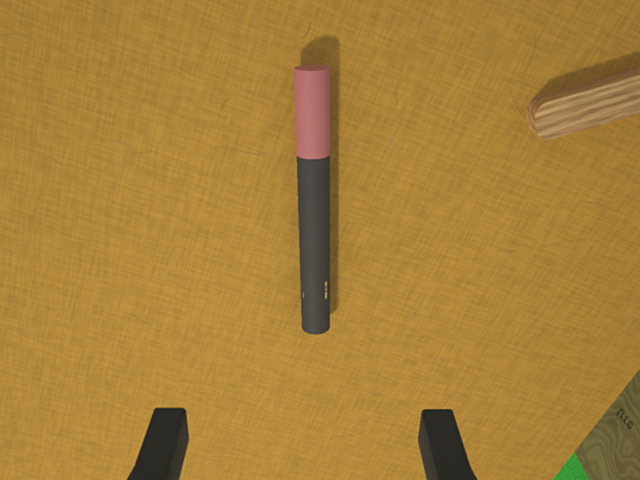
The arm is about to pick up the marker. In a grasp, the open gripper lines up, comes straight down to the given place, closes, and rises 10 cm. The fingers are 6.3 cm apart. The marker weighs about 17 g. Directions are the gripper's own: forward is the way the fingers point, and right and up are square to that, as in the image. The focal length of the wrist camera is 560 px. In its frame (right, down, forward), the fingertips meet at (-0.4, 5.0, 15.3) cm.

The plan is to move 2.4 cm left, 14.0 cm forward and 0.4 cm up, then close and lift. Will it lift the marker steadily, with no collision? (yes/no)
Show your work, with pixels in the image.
Open fingertips: (192, 205) and (321, 207)
Their height above the table: 1.3 cm
Way in: a finger hits the marker at (322, 218).
Answer: no
